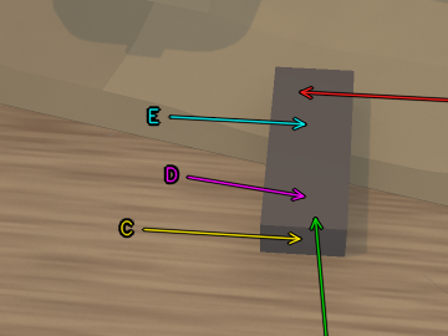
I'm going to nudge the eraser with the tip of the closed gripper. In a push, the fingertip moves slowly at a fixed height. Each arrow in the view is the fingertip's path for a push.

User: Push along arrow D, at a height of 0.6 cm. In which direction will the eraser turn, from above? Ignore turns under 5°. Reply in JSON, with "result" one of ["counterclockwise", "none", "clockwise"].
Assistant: {"result": "counterclockwise"}
